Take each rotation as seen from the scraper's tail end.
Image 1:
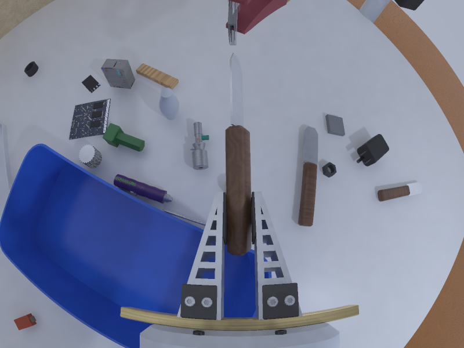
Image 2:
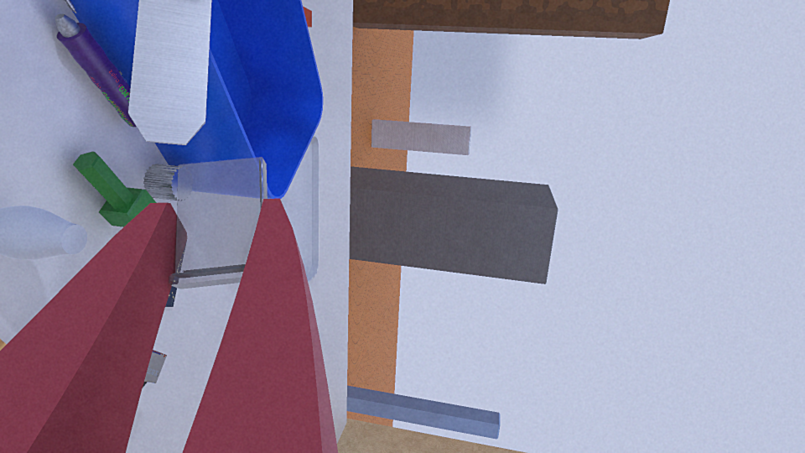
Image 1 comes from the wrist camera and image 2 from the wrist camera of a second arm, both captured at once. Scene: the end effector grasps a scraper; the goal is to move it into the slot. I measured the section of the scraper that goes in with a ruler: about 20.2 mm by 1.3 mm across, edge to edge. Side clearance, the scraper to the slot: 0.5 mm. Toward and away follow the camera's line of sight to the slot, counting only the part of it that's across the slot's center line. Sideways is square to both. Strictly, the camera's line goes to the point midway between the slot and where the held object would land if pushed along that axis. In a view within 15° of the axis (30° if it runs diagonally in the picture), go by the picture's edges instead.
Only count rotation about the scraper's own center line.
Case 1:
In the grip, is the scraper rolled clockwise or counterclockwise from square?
Counterclockwise

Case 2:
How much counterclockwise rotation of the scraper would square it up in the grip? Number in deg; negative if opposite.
-20

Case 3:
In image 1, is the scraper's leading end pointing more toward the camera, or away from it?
Away
